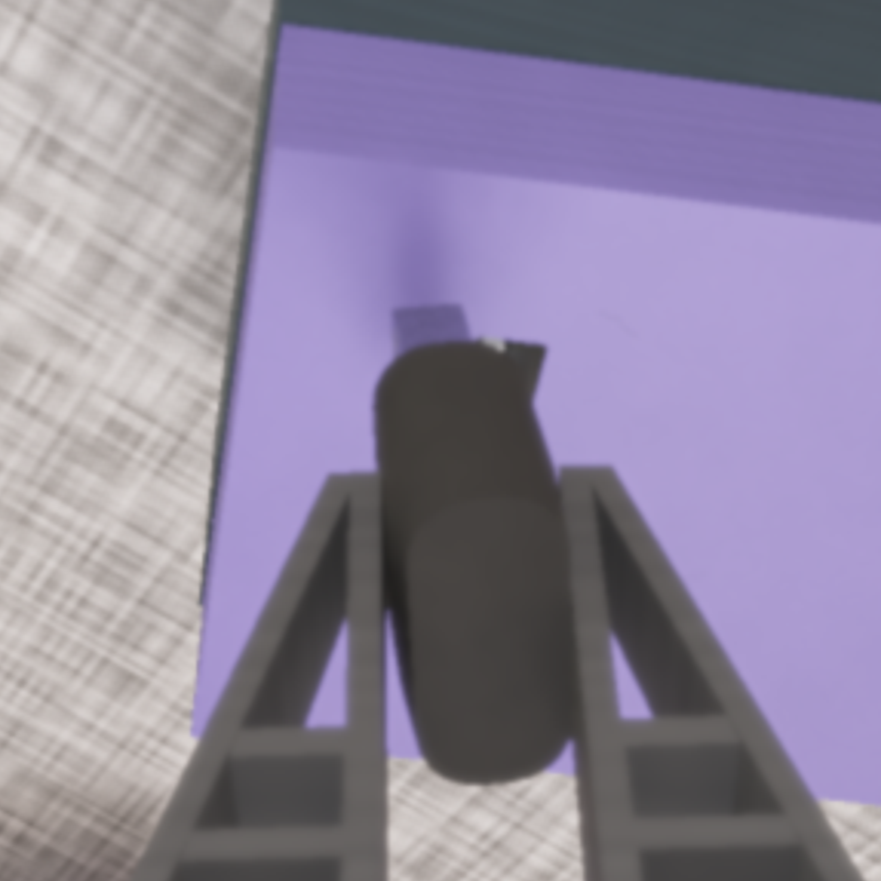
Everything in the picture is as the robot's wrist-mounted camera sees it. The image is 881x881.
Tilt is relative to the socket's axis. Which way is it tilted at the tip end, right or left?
left
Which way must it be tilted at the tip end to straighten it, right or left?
right
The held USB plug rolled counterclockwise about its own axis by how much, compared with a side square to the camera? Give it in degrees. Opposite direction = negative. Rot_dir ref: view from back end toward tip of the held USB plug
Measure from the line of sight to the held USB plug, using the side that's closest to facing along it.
-9.8
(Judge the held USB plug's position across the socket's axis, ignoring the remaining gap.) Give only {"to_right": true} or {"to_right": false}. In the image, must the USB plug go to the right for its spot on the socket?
{"to_right": true}
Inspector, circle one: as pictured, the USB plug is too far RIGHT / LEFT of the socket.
Left
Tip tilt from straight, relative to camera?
14.1° away from the camera.
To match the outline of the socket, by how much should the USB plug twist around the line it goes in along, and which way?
Clockwise, 10.9°.
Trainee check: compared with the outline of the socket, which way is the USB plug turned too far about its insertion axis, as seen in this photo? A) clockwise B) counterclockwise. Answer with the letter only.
B
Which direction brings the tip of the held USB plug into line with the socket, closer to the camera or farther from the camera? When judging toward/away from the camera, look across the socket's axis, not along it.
farther
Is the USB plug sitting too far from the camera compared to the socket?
No
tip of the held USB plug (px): (430, 390)
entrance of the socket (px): (494, 410)
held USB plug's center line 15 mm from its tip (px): (458, 507)
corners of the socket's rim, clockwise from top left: (474, 335), (549, 344), (513, 481), (442, 473)
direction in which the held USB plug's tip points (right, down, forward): [-0.09, -0.44, 0.89]
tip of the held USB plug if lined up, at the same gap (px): (497, 459)
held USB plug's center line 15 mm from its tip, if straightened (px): (433, 560)
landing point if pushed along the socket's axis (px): (429, 342)
